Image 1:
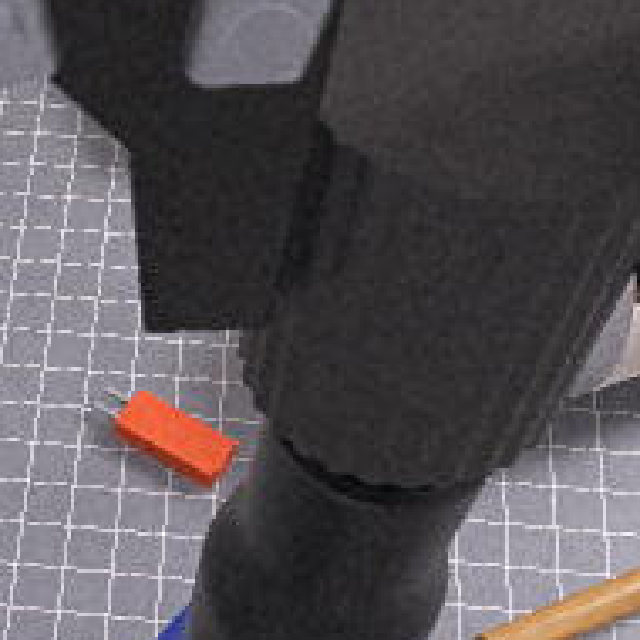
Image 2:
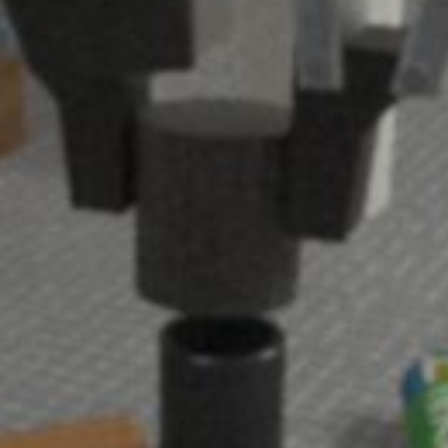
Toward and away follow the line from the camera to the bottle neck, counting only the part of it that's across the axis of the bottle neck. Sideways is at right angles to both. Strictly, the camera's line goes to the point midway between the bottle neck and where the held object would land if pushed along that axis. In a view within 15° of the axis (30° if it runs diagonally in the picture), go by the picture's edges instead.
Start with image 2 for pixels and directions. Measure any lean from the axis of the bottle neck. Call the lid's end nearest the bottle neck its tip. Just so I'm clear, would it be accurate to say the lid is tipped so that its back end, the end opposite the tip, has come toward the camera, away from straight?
No

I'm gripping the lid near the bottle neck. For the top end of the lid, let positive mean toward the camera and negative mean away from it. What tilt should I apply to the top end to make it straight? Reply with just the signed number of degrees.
5

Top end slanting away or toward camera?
away

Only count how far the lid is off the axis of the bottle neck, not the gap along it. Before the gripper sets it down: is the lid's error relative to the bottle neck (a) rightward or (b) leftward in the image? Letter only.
b

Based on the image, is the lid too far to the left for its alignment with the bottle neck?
Yes
